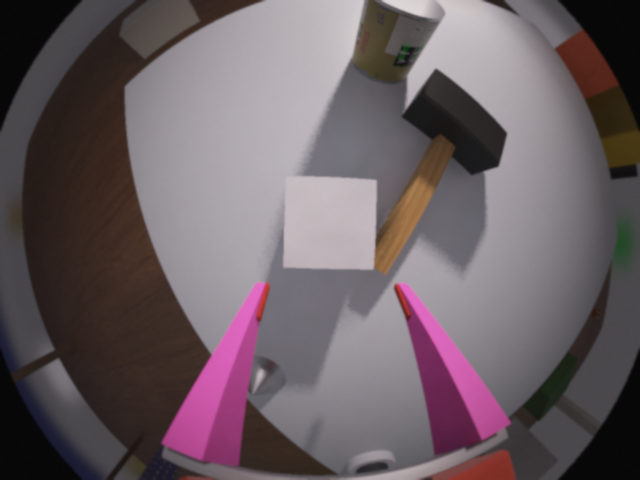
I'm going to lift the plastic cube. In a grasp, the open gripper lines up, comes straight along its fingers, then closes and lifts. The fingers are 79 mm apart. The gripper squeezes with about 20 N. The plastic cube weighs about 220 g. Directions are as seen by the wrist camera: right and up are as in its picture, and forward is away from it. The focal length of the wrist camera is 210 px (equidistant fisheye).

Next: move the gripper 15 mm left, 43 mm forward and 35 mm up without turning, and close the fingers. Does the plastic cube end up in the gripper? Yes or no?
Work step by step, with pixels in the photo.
Open fingertips: (264, 232) and (360, 233)
Their height above the table: 32 mm
Way in: a finger hits the plastic cube at (368, 257).
Answer: No

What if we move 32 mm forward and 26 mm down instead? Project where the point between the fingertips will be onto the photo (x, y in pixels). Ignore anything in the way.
(330, 309)

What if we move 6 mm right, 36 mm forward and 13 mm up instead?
(338, 260)

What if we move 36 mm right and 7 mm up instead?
(390, 273)

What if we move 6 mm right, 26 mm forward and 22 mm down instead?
(338, 306)
